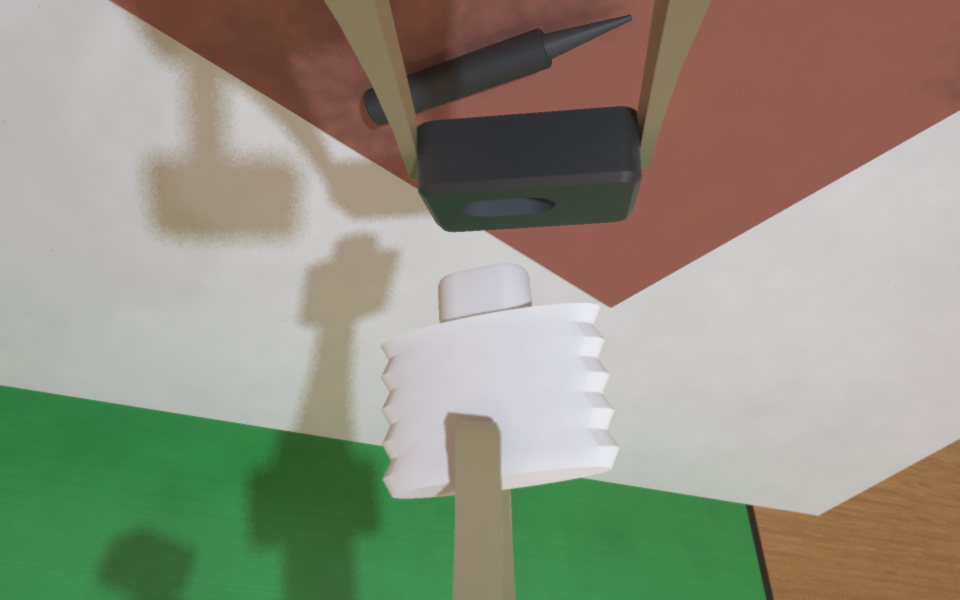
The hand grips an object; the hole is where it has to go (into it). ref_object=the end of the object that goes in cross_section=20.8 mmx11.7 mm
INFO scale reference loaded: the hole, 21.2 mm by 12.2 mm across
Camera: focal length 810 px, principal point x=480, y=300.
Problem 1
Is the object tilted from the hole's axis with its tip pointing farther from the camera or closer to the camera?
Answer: Farther
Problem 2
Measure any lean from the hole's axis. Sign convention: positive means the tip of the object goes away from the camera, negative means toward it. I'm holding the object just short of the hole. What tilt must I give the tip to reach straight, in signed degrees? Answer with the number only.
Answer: -13
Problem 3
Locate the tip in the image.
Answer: x=482, y=278
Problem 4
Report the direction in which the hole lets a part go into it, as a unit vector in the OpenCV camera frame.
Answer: [-0.03, -0.98, 0.19]
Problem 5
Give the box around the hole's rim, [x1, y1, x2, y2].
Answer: [461, 197, 554, 216]
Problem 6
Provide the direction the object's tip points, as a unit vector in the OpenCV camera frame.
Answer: [-0.06, -0.91, 0.41]
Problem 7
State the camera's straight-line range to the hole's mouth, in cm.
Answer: 18.4 cm
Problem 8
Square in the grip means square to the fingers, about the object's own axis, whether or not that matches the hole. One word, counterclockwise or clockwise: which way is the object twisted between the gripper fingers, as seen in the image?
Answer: counterclockwise
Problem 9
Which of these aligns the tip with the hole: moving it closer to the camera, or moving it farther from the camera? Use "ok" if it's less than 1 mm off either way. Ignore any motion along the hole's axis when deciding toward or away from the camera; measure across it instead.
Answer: ok
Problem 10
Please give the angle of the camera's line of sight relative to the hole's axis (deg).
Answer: 73
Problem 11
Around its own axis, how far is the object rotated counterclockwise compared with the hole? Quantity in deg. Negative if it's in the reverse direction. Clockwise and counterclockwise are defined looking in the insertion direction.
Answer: 12
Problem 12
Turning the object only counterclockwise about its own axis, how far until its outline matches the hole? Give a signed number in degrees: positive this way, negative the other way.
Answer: -12
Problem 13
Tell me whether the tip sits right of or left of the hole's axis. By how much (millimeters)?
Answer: 6.3 mm left
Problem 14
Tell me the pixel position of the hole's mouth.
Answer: x=508, y=207
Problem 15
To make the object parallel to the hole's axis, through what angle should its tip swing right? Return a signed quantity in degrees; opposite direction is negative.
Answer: 2
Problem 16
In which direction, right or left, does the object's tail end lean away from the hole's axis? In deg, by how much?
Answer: 2 deg right
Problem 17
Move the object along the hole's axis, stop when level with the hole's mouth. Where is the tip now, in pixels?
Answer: x=480, y=208
